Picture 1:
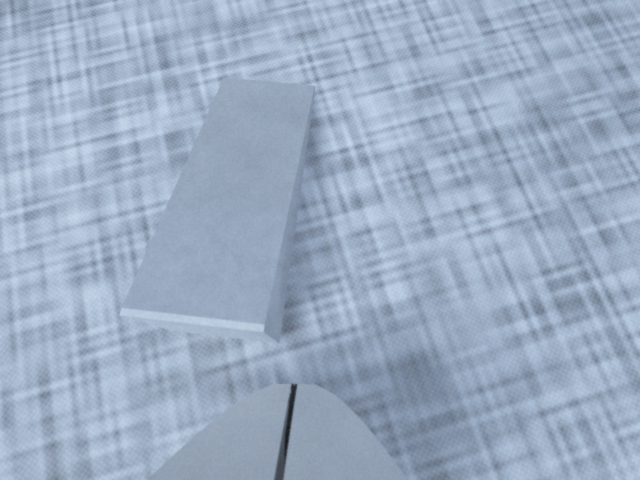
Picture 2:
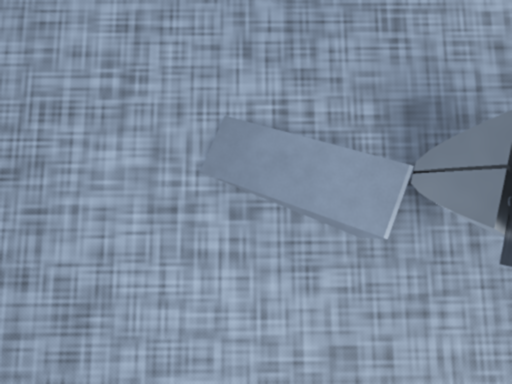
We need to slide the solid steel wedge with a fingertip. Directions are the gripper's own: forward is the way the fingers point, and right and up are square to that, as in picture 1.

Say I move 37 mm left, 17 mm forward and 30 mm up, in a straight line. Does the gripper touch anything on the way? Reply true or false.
true

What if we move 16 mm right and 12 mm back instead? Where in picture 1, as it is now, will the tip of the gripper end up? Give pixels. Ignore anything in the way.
(345, 429)

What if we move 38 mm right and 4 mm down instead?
(409, 413)
